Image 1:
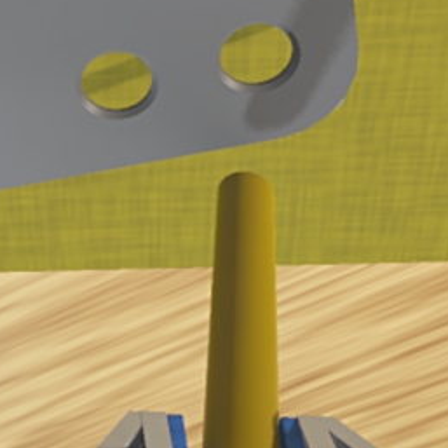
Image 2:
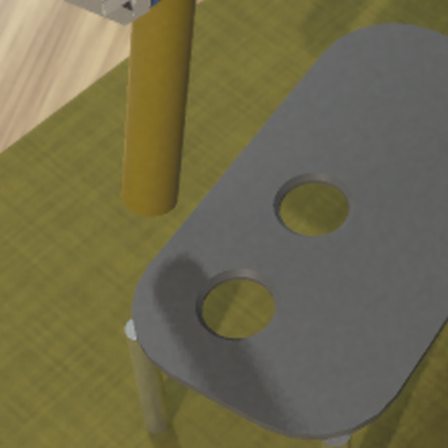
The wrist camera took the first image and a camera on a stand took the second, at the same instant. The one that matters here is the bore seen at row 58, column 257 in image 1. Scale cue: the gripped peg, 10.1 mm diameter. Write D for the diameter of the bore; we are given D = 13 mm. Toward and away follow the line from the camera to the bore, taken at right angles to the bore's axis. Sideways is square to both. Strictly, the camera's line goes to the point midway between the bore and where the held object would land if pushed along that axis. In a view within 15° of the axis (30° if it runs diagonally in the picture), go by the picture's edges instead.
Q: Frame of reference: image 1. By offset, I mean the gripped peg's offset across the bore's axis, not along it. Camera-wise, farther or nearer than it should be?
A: Farther
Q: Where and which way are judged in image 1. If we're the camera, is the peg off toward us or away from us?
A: away from us
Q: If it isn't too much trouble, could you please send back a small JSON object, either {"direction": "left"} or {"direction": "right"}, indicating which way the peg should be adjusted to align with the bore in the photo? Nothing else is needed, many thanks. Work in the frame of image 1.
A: {"direction": "right"}
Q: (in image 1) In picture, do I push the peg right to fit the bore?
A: Yes
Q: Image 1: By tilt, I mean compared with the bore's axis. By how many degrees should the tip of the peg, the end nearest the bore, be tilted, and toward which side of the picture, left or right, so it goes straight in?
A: 11° to the left
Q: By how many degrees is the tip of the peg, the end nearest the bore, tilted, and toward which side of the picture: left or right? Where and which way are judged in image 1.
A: 11° to the right
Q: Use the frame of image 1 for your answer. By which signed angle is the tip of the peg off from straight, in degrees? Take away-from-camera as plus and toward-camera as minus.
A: +4°
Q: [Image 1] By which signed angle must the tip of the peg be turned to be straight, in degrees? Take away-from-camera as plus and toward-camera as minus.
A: -4°
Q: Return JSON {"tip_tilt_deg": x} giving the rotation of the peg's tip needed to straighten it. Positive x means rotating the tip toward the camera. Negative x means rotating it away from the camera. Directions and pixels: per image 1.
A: {"tip_tilt_deg": 4}
